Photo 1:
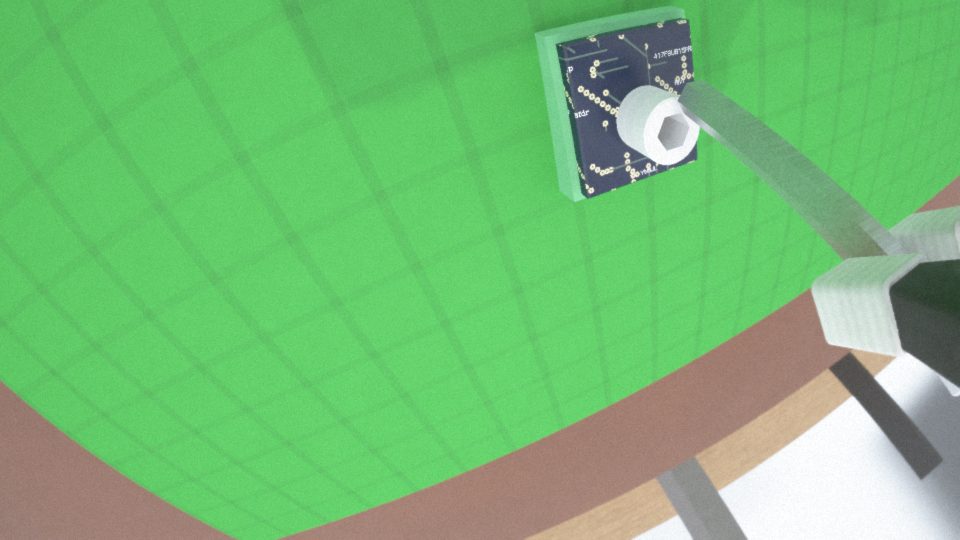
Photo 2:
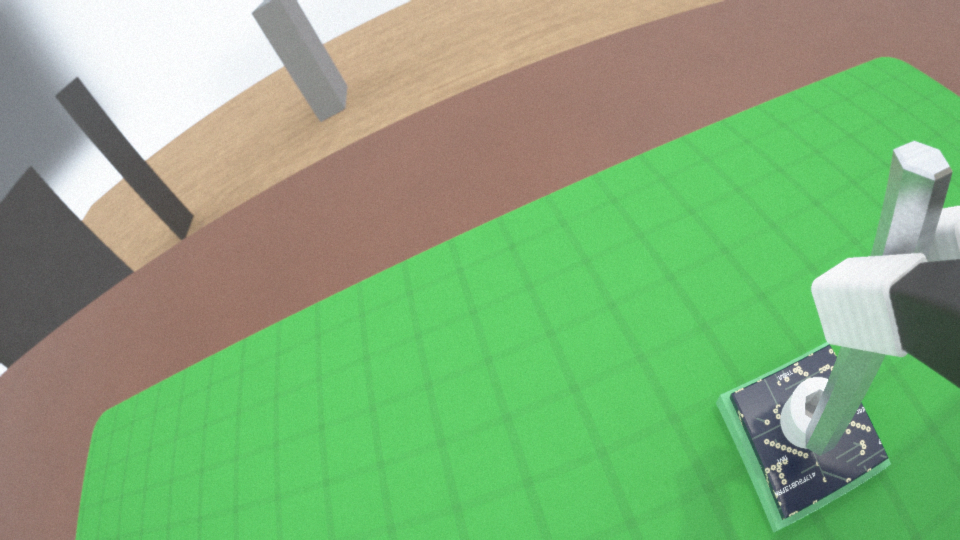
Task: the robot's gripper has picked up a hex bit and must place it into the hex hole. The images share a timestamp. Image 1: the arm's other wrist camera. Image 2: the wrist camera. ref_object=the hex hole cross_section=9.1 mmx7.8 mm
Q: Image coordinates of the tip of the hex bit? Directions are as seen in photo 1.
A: (691, 95)
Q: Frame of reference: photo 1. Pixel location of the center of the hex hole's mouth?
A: (673, 131)
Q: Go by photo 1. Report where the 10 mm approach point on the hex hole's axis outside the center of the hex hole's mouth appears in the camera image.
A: (703, 147)
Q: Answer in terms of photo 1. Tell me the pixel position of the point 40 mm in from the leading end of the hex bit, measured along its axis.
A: (832, 213)
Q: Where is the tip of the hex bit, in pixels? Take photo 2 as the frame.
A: (819, 440)
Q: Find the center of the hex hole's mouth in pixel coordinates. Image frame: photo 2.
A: (819, 406)
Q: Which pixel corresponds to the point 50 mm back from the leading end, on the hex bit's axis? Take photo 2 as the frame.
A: (885, 293)
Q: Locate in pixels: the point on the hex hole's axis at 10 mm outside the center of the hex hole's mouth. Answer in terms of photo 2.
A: (832, 392)
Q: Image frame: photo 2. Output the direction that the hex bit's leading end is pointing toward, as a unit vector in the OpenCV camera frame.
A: [0.33, 0.70, 0.64]
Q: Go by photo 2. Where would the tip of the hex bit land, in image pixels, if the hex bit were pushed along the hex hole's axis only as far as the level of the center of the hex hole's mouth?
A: (818, 441)
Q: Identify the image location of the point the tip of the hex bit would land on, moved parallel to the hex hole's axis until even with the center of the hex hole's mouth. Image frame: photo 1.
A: (688, 94)
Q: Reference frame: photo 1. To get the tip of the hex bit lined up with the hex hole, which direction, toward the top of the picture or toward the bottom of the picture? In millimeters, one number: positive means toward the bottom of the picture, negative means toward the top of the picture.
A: 8.7
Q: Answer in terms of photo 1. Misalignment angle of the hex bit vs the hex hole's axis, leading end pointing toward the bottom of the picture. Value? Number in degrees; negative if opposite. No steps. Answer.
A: -10.9
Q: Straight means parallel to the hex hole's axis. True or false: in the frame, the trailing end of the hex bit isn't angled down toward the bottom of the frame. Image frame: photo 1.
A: False
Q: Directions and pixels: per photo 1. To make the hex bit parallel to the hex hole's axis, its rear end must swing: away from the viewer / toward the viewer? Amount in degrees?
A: toward, 4.5 deg
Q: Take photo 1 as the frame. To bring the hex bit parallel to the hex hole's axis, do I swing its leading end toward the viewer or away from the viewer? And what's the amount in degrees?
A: away, 4.5 deg
